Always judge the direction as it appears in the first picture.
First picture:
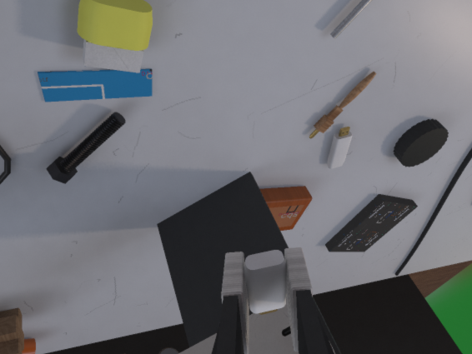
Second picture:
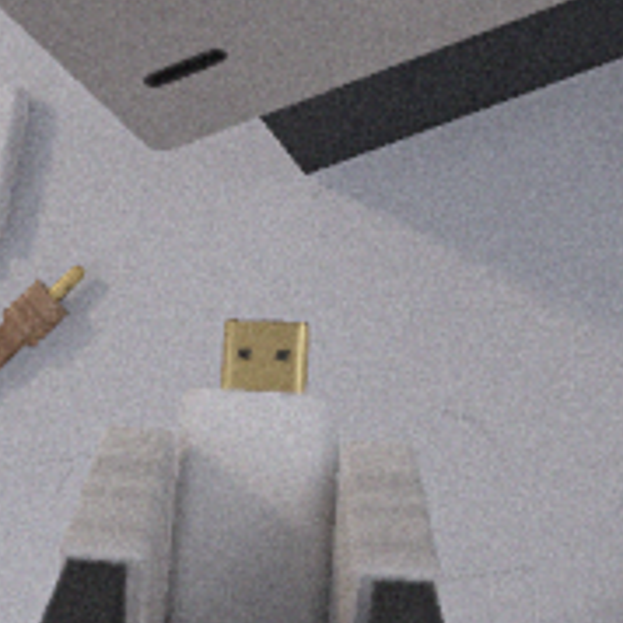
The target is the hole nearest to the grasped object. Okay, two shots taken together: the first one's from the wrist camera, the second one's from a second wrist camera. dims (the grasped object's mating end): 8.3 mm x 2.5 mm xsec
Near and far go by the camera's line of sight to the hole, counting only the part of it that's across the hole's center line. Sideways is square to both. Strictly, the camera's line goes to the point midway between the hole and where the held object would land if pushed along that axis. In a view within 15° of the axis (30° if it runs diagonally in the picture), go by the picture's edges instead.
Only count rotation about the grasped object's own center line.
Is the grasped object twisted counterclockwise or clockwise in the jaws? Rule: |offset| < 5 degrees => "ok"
counterclockwise

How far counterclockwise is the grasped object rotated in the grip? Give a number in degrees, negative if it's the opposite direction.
9
